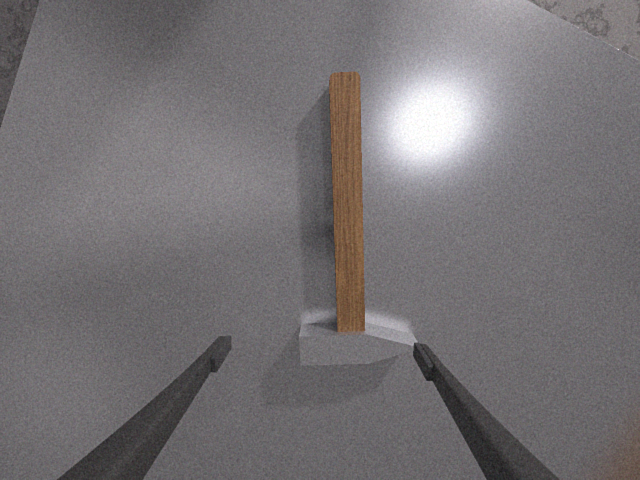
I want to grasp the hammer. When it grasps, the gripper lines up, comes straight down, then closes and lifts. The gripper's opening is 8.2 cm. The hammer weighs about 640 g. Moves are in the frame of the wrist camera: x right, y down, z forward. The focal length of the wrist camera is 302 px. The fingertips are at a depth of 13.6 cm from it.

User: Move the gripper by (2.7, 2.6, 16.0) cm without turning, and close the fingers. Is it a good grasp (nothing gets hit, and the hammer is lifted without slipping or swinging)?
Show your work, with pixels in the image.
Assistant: Open fingertips: (306, 313) and (389, 316)
Their height above the table: 0.6 cm
Way in: clear.
The fingers overlap it by 1.5 cm from their tips.
Width at the pads: 2.6 cm
Once gripped, the pads press on it head-on.
Weight: about 640 g
Center of mass: (347, 327), 1.0 cm horizontally from the middle of where it's gripped
The pads can hold that.
Answer: Yes.
